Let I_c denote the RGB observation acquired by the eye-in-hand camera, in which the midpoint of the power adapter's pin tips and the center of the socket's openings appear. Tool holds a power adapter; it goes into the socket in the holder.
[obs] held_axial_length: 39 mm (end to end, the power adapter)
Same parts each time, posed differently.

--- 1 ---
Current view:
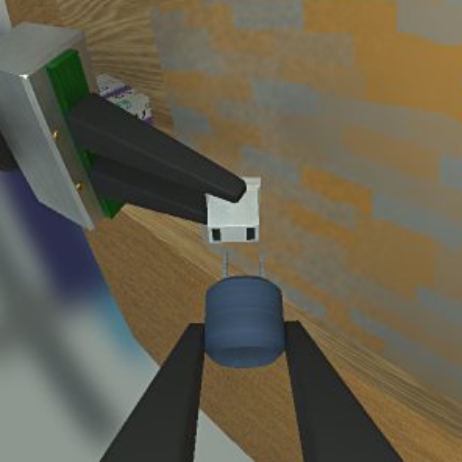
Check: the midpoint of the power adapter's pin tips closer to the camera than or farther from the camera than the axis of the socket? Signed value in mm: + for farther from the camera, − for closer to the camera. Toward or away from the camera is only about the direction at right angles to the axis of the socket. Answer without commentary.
0
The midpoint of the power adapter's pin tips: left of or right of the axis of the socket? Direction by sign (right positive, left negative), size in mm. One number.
3
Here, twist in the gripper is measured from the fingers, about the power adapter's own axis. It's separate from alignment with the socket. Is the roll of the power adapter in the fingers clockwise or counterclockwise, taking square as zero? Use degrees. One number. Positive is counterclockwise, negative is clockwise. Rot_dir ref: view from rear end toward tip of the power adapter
0
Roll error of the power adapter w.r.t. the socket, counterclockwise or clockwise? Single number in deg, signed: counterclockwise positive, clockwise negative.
0
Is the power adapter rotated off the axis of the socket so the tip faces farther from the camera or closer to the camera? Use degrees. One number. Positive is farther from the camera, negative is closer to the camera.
0
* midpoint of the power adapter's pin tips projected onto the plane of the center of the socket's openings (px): [242, 234]
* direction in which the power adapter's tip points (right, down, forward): [-0.02, -0.80, 0.61]

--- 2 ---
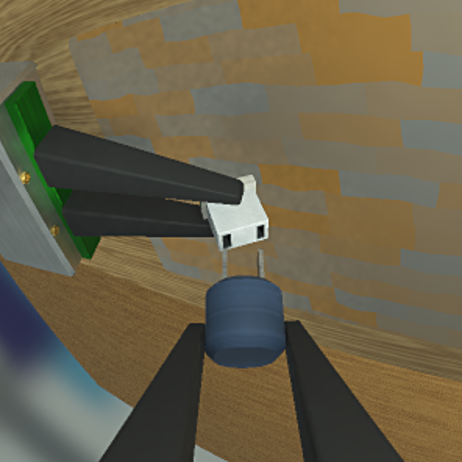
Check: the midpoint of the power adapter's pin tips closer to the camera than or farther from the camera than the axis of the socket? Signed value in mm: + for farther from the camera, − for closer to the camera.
3
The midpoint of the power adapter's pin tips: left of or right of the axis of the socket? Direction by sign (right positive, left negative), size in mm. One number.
-3
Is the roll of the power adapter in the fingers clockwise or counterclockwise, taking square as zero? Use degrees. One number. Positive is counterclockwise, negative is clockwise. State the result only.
-5
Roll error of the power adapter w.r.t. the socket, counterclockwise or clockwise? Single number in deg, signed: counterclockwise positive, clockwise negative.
-5
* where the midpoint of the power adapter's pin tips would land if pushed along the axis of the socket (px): [238, 244]
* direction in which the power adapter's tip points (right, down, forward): [-0.03, -0.80, 0.60]

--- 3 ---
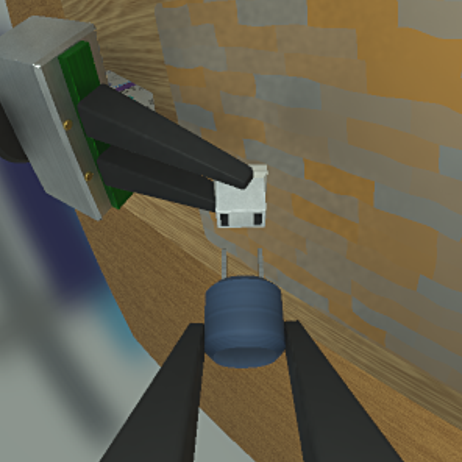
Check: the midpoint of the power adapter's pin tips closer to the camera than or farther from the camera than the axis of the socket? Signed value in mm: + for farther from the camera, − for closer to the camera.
0
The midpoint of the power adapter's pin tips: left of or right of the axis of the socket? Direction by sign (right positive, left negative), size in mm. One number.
0
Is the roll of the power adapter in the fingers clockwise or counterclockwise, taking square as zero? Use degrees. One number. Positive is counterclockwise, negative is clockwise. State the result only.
0
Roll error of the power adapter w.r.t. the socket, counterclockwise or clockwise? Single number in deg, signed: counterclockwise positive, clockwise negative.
0
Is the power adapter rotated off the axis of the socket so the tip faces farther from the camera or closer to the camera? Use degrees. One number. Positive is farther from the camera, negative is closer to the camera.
0
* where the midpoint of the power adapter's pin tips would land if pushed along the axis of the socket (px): [241, 219]
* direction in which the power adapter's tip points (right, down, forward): [-0.03, -0.80, 0.60]

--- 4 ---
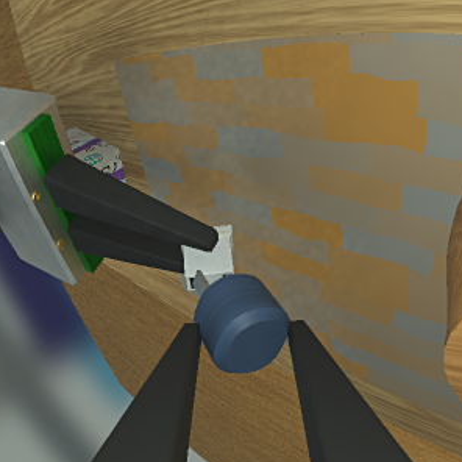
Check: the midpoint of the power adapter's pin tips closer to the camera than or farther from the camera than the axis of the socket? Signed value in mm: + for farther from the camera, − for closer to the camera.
-6
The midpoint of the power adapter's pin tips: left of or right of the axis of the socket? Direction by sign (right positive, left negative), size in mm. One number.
0
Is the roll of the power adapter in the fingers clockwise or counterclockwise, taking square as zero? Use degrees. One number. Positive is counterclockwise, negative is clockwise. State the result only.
-23
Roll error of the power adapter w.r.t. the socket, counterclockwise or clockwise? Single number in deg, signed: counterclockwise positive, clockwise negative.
-28
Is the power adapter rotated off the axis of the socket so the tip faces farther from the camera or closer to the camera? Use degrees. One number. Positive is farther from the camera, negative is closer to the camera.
17
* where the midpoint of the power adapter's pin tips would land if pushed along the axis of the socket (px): [210, 273]
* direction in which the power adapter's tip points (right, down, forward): [-0.42, -0.45, 0.79]

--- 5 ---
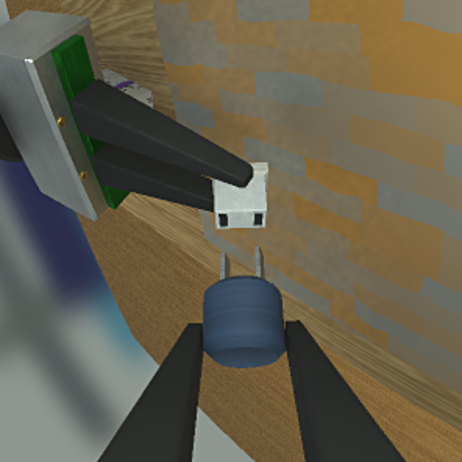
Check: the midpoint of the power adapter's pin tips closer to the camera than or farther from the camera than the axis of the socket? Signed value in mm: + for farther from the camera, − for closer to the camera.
5
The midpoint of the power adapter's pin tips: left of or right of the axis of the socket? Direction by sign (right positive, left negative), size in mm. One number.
0
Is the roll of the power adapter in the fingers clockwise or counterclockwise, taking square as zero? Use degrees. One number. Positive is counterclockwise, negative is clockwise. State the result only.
15
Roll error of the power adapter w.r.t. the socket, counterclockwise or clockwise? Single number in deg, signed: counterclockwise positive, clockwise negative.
15
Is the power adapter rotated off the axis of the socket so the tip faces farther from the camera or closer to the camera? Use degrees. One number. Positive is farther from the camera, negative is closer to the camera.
0
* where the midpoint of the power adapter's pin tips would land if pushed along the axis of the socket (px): [241, 228]
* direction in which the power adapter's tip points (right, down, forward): [-0.03, -0.80, 0.60]

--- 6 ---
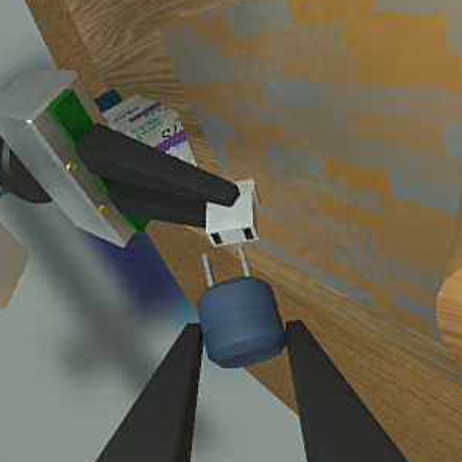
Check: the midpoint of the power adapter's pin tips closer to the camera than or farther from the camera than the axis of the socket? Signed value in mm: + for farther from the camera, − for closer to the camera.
-10
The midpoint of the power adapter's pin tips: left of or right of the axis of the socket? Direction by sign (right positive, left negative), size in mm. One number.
-4
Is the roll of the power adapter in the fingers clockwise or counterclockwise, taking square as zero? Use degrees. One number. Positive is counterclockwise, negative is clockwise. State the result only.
10
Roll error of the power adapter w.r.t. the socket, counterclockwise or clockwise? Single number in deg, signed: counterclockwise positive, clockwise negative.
-1
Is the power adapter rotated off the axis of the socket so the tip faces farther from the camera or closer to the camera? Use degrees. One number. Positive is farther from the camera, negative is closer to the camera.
-5
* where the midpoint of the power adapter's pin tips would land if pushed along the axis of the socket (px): [223, 221]
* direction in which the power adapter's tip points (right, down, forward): [-0.25, -0.83, 0.50]

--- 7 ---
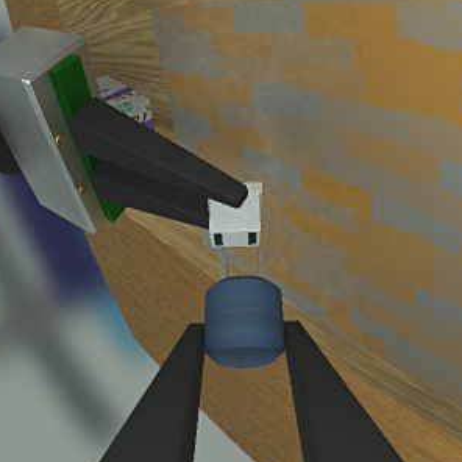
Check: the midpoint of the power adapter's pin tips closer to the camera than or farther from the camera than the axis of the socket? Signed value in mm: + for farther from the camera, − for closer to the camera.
-2
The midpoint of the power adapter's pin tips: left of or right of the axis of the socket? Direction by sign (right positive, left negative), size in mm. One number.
2
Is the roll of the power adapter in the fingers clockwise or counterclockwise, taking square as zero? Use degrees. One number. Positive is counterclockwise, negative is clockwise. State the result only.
0
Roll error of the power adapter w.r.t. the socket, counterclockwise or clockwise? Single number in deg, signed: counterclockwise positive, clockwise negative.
0
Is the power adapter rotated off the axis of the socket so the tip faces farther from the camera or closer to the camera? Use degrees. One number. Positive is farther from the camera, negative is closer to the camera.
0
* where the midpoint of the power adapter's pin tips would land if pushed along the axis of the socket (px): [241, 236]
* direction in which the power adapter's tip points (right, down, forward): [-0.03, -0.80, 0.60]

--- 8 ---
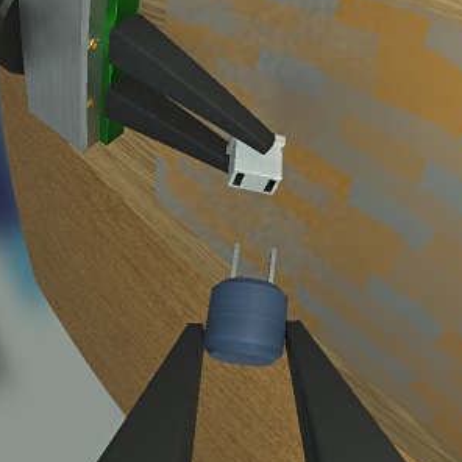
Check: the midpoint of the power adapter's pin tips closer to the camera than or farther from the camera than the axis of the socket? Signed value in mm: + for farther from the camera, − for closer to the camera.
2
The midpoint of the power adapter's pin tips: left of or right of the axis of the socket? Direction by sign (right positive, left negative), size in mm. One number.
1
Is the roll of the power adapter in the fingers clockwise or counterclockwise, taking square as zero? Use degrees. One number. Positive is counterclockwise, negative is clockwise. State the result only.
-3
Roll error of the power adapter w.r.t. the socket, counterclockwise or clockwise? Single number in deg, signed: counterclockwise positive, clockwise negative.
13
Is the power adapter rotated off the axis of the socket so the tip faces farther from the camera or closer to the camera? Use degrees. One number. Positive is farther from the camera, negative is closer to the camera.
-4
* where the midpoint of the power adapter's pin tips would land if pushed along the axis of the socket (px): [257, 185]
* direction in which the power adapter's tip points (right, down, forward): [0.12, -0.87, 0.48]
